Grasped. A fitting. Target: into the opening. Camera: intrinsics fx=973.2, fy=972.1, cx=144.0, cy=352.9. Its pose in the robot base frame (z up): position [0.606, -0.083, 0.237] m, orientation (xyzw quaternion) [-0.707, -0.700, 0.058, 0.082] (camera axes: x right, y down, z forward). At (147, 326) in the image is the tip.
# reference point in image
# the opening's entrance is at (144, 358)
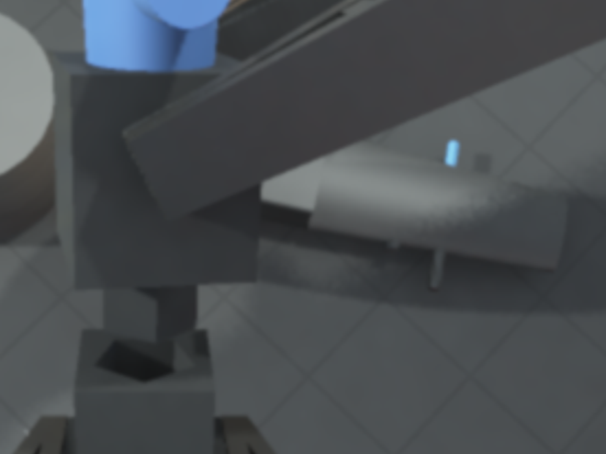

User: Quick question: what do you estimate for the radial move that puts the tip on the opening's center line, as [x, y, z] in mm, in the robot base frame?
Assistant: [-0.4, -0.4, -0.5]
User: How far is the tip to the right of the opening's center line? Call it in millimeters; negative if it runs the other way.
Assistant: 0.4
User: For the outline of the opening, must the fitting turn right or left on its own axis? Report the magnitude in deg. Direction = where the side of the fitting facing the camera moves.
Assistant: left, 9°
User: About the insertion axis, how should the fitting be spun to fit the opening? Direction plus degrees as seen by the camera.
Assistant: CW 9°
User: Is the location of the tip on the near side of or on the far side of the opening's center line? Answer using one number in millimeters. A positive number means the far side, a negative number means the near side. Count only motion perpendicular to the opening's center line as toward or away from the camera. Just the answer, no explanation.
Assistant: -0.6
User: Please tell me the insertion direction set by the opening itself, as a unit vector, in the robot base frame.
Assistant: [0.79, 0.01, -0.61]
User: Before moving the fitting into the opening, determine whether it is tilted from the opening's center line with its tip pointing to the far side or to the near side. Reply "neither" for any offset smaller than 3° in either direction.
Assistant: near side
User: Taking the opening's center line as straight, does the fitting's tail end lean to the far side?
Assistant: yes
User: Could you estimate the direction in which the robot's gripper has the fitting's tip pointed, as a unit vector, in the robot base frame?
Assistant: [0.83, 0.00, -0.55]
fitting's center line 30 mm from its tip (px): (149, 68)
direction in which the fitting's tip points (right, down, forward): [-0.01, 0.93, 0.38]
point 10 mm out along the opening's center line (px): (144, 283)
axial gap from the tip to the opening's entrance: 4.6 mm
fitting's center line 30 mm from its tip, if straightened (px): (148, 71)
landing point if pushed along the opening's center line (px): (147, 360)
